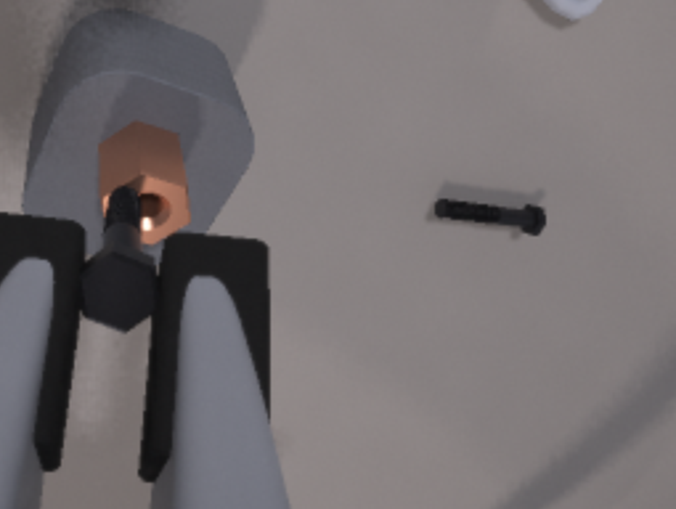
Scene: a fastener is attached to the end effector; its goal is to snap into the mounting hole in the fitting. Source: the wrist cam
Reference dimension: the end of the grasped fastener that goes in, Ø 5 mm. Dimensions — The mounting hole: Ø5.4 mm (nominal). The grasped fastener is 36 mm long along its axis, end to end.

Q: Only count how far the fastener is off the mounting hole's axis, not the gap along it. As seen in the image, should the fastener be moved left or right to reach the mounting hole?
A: Right
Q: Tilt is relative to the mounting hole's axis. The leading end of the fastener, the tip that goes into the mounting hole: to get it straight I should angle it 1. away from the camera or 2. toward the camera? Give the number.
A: 2
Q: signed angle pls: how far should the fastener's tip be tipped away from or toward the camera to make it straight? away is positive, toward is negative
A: -25°
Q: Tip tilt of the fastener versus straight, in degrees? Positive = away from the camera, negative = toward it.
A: +25°
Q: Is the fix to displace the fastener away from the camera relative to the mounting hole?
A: Yes
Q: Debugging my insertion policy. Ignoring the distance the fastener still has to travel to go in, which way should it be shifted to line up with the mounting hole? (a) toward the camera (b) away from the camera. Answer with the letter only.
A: b
